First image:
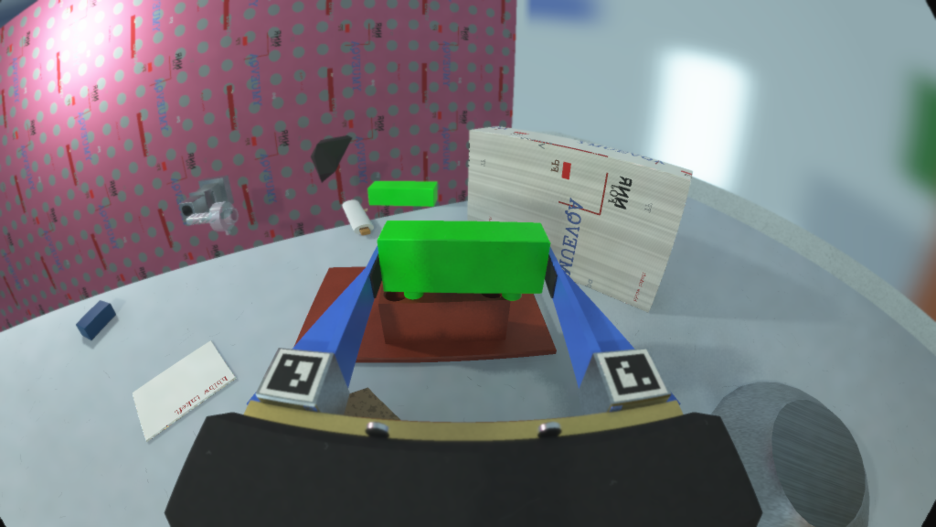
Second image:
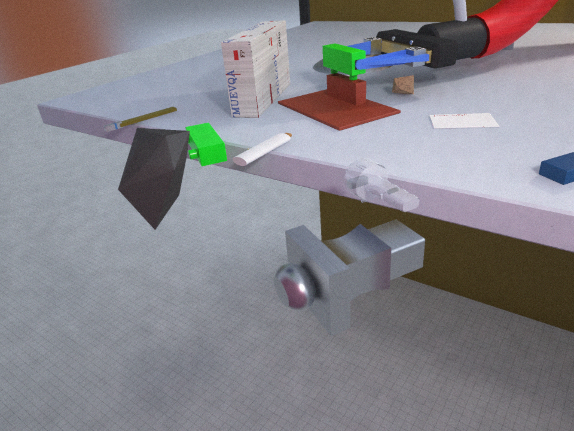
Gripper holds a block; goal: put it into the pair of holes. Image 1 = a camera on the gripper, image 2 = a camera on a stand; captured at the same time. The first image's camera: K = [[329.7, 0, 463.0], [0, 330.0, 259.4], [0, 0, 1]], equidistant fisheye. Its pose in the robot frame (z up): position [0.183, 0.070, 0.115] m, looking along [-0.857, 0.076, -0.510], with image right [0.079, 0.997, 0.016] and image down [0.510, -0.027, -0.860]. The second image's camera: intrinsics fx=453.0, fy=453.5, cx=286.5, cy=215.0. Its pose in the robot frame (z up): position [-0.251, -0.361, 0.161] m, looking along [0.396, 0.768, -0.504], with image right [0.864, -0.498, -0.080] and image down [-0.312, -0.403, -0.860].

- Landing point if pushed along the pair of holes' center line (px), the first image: (462, 295)
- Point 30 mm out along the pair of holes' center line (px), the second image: (345, 50)
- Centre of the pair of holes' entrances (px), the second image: (345, 77)
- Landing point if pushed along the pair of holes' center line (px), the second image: (343, 76)
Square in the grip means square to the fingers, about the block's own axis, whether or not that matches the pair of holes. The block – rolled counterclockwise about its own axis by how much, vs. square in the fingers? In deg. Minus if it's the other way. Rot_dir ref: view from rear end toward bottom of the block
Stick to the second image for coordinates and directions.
0
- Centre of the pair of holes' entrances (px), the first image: (444, 292)
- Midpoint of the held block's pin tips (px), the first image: (462, 295)
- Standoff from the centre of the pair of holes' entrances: 0.1 mm
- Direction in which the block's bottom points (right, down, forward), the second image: [0.08, 0.86, 0.50]
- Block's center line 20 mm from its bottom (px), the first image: (463, 255)
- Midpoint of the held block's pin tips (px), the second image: (343, 76)
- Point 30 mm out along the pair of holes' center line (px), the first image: (443, 230)
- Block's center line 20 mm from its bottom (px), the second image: (343, 58)
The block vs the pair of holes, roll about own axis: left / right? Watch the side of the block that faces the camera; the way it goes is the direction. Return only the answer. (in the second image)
Left
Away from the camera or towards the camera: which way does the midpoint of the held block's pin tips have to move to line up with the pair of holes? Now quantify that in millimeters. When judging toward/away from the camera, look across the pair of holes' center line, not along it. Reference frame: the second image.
8.2 mm towards
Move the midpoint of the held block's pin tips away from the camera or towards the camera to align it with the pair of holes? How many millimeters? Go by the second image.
8.2 mm towards
